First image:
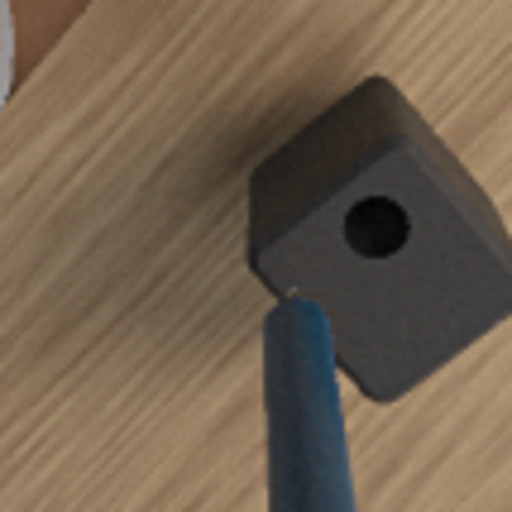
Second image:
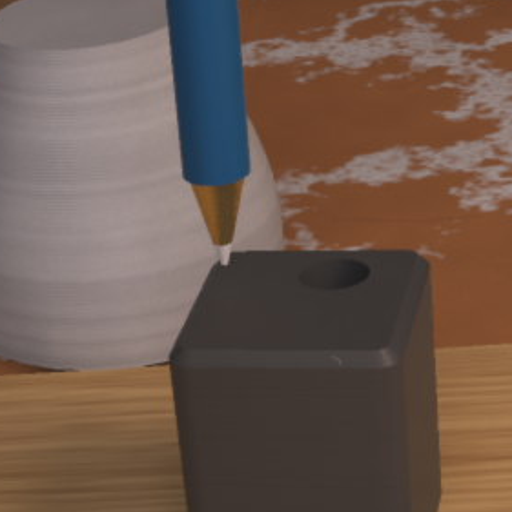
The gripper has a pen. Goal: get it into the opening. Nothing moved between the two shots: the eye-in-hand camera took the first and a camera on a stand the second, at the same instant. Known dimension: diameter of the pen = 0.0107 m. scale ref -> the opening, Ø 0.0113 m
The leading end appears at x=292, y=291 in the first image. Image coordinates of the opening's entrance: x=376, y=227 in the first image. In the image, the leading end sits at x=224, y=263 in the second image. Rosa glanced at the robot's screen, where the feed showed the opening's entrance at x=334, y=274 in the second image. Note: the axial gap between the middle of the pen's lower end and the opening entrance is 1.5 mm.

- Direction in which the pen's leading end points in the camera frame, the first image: [-0.01, -0.28, 0.96]
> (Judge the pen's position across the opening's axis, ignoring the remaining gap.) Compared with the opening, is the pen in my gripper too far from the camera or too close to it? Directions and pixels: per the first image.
It's too far from the camera.
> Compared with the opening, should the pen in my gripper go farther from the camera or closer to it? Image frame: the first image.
It should go closer to the camera.
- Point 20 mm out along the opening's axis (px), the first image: x=387, y=271
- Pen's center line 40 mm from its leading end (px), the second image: x=203, y=22
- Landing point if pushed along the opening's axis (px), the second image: x=225, y=272
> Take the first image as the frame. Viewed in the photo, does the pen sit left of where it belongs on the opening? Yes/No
Yes
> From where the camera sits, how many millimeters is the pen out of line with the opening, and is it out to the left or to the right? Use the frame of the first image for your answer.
15 mm, to the left
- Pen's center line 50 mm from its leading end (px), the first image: x=305, y=432
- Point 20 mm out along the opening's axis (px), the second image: x=325, y=155
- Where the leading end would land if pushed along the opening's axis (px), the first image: x=292, y=288
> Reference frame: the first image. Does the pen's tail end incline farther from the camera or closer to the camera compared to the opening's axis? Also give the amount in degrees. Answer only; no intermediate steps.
Closer, 0.3 degrees
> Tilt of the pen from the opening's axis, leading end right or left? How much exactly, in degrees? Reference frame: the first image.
Left, 0.8 degrees
